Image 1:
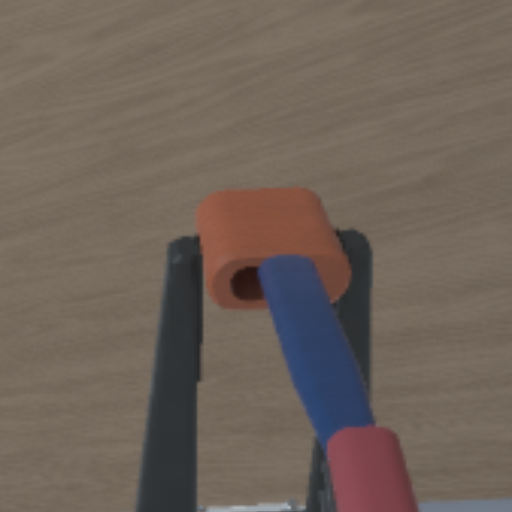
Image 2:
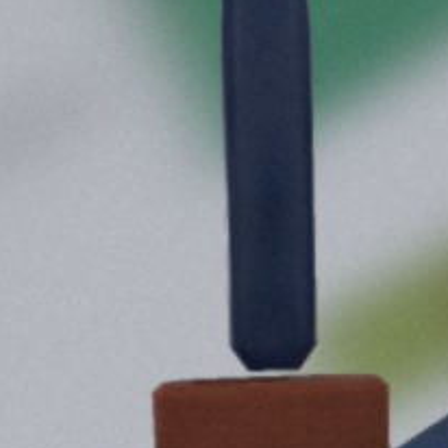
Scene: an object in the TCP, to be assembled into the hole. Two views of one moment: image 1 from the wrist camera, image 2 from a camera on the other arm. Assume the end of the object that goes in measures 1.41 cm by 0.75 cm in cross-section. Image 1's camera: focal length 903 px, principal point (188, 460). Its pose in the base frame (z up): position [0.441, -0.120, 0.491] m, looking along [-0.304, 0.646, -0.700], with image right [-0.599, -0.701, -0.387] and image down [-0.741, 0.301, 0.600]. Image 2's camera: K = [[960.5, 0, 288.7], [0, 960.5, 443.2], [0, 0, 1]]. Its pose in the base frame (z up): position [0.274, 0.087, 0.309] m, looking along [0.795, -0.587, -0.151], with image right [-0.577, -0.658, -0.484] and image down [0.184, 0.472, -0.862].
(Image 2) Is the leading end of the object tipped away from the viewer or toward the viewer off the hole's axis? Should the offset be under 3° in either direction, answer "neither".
neither
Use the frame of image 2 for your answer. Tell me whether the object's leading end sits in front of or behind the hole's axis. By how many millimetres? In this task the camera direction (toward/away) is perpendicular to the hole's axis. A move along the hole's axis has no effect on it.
6 mm behind
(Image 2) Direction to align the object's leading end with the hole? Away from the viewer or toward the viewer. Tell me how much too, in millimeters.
6 mm toward
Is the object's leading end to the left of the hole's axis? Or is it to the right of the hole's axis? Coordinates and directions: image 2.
Right
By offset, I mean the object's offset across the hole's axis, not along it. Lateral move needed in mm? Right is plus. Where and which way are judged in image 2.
-5 mm
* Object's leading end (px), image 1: (284, 263)
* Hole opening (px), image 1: (262, 283)
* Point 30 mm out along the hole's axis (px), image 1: (280, 348)
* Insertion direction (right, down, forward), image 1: [-0.07, -0.64, 0.77]
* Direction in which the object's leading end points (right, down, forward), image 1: [-0.09, -0.62, 0.78]
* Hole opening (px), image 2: (241, 380)
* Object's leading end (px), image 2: (273, 370)
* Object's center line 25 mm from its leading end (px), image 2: (269, 211)
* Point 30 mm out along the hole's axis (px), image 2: (233, 181)
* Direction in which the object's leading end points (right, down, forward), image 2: [0.02, 0.99, 0.13]
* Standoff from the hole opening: 1 mm
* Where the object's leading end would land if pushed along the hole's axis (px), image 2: (273, 376)
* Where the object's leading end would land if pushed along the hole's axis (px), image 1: (283, 261)
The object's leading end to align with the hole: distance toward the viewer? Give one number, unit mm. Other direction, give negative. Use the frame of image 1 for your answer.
-4
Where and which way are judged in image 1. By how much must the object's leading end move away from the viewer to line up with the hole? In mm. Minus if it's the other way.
+4
